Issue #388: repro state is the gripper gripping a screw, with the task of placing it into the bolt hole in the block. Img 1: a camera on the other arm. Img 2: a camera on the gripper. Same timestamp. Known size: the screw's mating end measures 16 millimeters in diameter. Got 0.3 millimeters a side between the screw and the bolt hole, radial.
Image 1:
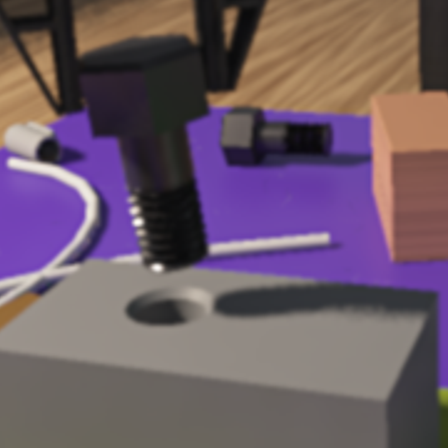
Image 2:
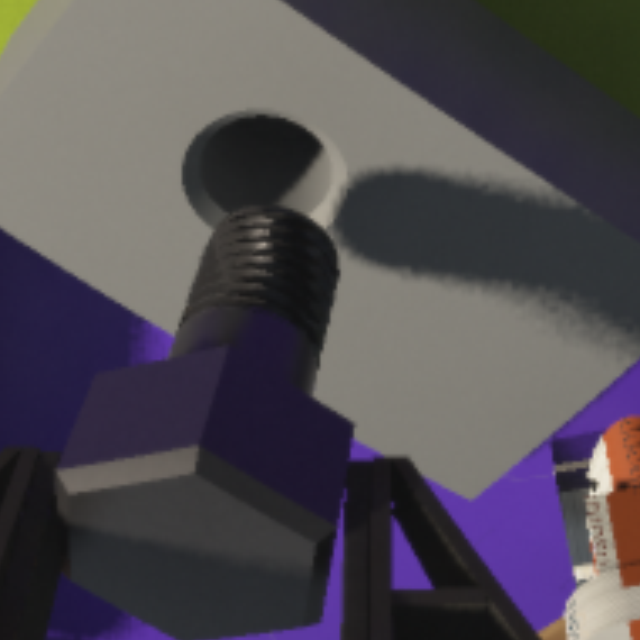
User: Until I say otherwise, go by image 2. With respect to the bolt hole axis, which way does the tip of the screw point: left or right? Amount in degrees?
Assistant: 5 degrees right

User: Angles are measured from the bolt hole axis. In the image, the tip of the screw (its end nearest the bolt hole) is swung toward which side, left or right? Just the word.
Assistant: right

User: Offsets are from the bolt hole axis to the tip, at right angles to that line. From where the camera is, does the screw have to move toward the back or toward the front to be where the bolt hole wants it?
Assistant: front

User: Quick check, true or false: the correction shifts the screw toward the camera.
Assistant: True

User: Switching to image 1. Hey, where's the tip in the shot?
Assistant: (176, 257)

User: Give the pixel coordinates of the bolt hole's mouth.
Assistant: (170, 306)

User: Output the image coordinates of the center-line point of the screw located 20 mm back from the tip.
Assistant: (160, 174)

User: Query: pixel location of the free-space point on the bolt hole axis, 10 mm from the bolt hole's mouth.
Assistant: (166, 265)

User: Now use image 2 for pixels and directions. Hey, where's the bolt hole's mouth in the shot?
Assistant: (264, 180)

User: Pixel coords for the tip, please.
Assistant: (274, 256)

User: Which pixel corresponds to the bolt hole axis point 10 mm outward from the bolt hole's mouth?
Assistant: (258, 227)

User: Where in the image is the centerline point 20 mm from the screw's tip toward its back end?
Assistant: (243, 366)

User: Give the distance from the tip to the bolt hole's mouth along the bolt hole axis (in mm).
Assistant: 13

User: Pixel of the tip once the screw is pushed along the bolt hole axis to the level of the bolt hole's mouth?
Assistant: (280, 196)

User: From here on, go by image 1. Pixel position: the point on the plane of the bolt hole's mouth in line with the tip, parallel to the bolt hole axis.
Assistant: (180, 308)

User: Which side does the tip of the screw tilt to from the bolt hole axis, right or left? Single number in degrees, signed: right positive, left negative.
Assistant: 5

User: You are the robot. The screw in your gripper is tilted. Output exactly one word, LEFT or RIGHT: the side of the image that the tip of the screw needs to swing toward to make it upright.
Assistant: LEFT
